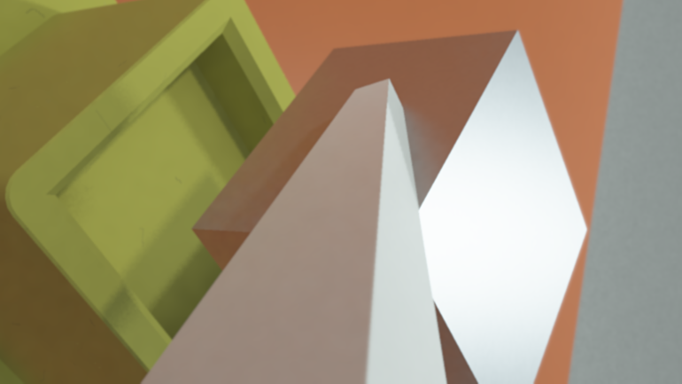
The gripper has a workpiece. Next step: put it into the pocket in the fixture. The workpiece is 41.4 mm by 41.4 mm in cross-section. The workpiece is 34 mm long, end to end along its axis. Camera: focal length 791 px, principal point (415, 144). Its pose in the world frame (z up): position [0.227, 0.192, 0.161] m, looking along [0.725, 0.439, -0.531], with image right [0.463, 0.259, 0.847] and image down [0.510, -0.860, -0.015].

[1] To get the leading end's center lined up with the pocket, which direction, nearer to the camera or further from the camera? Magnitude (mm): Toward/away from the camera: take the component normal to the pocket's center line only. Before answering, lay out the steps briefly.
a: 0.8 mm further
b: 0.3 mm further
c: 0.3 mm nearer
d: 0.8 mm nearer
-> Leading end at (328, 224), pocket at (220, 202)
Gap along the axis ≈ 24.4 mm
Pushed straight in, it lands at (222, 219)
Its miss has a component of 3.1 px further from the camera
Scale that way ≈ 4.08 px/mm
Offset = 3.1 / 4.08 = 0.8 mm
Answer: d
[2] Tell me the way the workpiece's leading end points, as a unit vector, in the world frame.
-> [0.00, 0.00, -1.00]
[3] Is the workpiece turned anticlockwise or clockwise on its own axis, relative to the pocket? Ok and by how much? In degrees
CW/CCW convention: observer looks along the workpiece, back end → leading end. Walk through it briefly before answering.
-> Across its leading end, its midline runs from (263, 326) to (381, 142)
Matched to the pocket, that would run from (261, 324) to (382, 144)
So it's rolled about 1° anticlockwise
Answer: Anticlockwise, 1°
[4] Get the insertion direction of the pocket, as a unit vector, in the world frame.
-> [0.00, 0.00, -1.00]
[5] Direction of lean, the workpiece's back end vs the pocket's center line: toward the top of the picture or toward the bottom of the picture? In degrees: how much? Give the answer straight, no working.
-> 0°
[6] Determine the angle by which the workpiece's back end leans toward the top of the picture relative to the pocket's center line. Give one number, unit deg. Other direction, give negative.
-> 0
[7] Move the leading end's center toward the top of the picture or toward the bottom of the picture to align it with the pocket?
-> Up
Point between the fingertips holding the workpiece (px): (437, 211)
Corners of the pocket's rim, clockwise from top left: (63, 195), (229, 31), (327, 206), (209, 378)
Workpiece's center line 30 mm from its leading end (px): (492, 232)
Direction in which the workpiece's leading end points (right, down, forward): [-0.85, 0.02, 0.53]
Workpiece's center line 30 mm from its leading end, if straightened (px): (492, 232)
